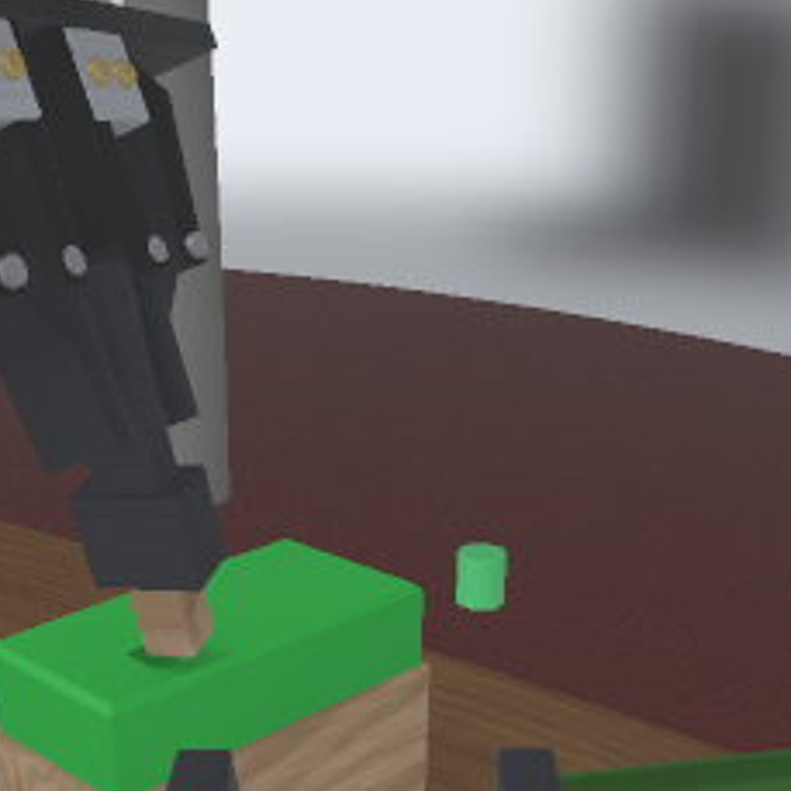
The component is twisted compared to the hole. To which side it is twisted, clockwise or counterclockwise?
Counterclockwise
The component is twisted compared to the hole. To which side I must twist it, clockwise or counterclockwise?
Clockwise
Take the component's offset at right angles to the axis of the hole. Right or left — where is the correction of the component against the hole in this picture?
Left
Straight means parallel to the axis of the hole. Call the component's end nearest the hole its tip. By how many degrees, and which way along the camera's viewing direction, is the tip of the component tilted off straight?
9.3° away from the camera
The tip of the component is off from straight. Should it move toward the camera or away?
toward
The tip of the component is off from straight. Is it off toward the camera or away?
away
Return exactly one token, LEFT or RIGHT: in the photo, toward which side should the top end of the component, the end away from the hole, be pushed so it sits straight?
RIGHT
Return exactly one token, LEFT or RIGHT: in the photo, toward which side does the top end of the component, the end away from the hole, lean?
LEFT
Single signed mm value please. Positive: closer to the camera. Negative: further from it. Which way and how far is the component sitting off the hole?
3.4
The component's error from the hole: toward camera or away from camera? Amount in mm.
Toward camera, 3.4 mm.
